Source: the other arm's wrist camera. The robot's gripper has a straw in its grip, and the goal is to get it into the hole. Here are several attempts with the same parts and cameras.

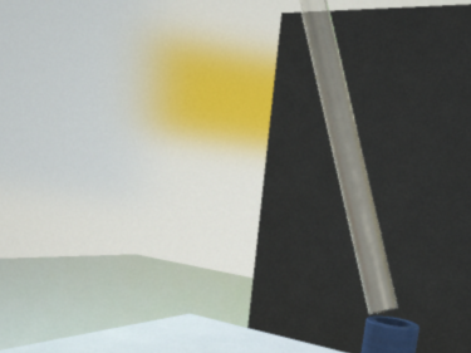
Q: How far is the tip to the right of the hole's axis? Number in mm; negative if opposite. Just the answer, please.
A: -3.4
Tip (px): (383, 311)
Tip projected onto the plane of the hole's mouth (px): (382, 319)

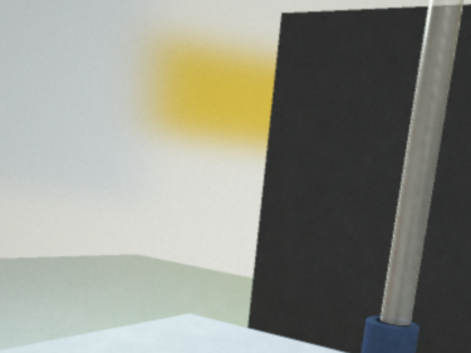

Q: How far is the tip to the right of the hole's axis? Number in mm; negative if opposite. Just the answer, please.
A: 0.7
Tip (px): (395, 321)
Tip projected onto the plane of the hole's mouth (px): (395, 322)

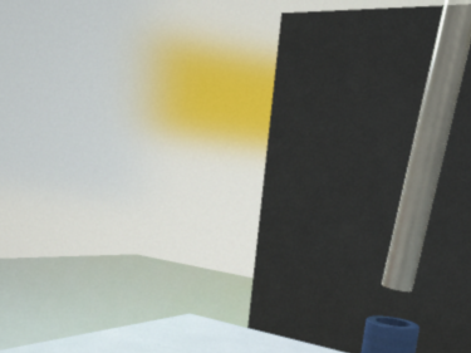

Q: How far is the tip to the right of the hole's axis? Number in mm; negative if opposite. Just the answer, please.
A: -0.5
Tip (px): (396, 287)
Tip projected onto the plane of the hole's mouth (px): (391, 322)

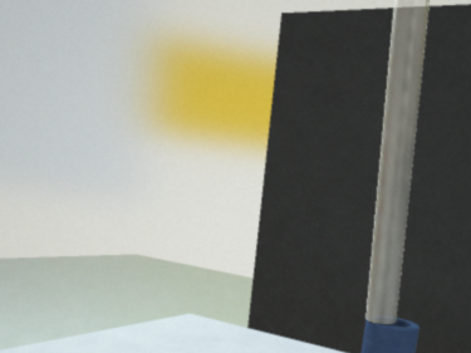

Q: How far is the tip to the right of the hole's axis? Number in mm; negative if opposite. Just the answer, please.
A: -3.8
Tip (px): (380, 319)
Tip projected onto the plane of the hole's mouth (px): (380, 321)

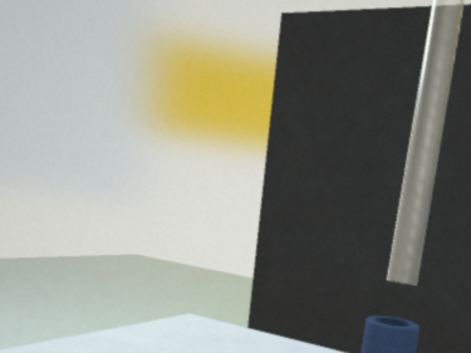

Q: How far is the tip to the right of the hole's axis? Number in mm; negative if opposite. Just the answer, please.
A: 0.8
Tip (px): (401, 282)
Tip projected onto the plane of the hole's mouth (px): (395, 321)

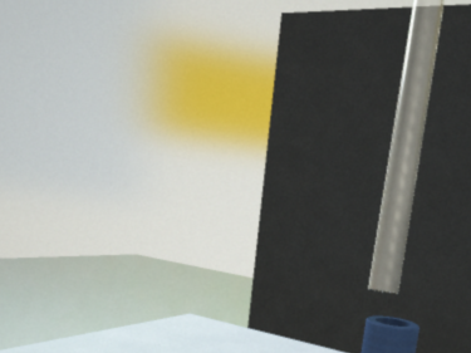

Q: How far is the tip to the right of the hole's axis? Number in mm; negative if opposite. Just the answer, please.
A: -4.5
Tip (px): (383, 291)
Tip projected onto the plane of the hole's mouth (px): (378, 319)
